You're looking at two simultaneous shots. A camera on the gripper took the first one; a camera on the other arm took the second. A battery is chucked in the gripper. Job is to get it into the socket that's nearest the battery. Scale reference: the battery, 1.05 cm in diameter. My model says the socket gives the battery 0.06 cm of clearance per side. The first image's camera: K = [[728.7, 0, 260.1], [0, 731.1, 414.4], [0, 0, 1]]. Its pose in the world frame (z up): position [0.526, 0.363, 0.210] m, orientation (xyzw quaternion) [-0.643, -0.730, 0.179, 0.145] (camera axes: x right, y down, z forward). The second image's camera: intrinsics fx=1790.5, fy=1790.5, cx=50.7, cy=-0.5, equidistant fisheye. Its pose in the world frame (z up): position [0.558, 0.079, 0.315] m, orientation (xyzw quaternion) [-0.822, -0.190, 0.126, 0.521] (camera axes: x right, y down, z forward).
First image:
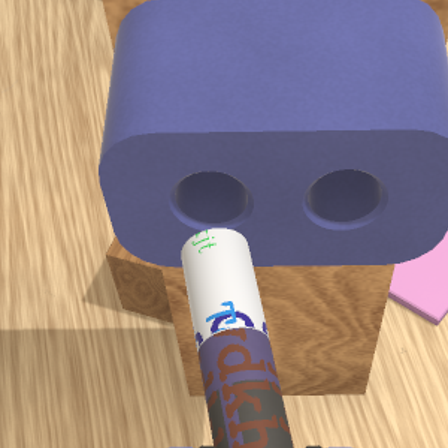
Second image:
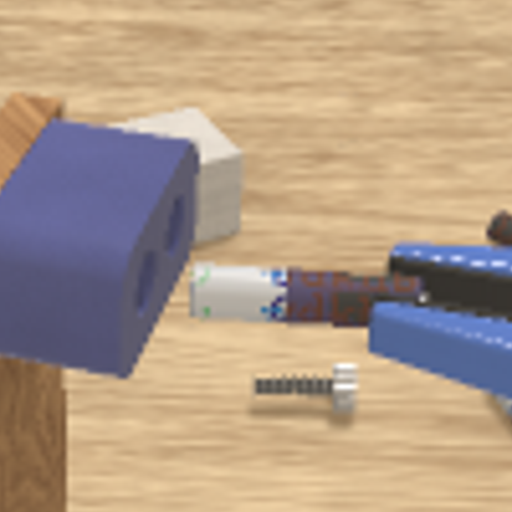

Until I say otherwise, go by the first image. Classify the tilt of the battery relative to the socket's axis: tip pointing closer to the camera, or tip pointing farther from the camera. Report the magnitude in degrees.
1° farther
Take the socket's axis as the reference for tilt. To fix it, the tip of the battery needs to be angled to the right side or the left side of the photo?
It needs to be angled to the right side.
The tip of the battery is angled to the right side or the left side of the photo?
It is angled to the left side.
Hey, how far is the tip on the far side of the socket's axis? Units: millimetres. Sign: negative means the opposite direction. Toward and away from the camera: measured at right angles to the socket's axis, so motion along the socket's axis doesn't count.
+0.7
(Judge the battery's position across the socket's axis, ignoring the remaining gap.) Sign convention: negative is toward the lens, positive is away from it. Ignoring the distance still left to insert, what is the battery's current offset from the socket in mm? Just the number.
0.7
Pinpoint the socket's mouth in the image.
(211, 203)
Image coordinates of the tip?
(214, 249)
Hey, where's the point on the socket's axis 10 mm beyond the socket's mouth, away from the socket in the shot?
(209, 253)
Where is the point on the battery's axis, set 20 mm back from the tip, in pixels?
(236, 358)
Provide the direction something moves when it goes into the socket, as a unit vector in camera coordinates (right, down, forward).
[0.00, -0.89, 0.45]
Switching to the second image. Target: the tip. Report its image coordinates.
(191, 290)
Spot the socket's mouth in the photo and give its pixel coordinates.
(146, 282)
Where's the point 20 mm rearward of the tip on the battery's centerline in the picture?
(295, 297)
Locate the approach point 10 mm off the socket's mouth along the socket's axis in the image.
(196, 290)
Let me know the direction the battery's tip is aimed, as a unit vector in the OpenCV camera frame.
[-0.99, -0.05, 0.14]
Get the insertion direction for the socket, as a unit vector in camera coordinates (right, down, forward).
[-0.95, -0.13, 0.30]
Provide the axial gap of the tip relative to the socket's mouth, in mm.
8.8
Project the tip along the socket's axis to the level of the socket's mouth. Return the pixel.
(147, 283)
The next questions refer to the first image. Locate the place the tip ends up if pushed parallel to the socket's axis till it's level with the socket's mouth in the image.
(216, 206)
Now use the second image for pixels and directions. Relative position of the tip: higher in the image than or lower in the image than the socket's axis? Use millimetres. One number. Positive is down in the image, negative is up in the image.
+0.2
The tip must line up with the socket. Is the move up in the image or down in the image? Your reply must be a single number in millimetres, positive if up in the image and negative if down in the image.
+0.2
